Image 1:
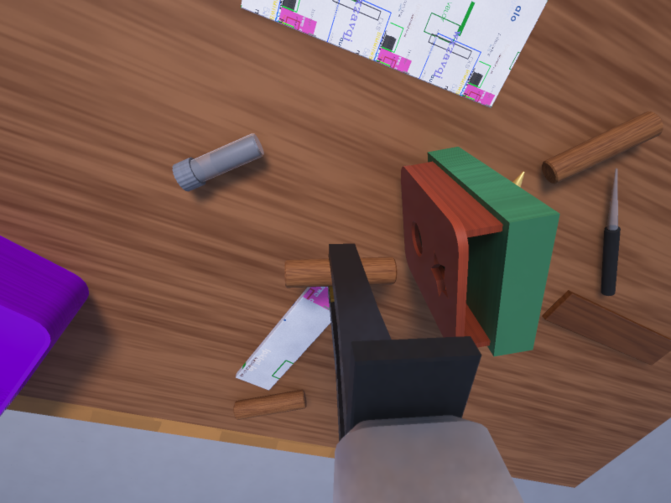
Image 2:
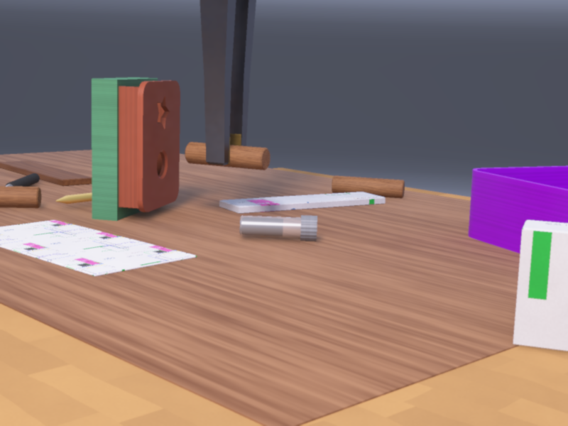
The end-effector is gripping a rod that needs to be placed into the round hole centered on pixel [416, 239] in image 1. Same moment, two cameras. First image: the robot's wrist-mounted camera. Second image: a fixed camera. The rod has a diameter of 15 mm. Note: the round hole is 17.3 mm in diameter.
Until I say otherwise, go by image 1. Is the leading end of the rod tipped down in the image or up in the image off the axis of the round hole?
Down
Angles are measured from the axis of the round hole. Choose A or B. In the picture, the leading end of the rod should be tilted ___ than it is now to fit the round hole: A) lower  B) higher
B
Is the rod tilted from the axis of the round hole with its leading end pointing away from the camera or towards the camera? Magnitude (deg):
Away, 6 degrees
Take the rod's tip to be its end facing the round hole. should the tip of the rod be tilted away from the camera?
no
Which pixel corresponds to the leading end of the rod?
(393, 270)
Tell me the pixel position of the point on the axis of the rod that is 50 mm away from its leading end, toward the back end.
(301, 273)
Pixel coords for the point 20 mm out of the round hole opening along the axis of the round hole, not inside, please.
(380, 245)
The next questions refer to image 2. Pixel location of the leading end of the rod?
(189, 152)
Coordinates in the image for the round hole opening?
(162, 164)
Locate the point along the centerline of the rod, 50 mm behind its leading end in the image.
(254, 158)
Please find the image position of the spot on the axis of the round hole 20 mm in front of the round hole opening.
(189, 166)
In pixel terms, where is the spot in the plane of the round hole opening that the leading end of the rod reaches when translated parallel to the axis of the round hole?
(169, 151)
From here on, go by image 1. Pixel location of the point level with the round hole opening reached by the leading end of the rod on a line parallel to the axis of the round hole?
(421, 265)
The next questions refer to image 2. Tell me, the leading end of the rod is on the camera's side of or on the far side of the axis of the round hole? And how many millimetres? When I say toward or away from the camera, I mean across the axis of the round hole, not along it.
Far side, 11.4 mm
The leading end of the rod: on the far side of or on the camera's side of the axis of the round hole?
Far side
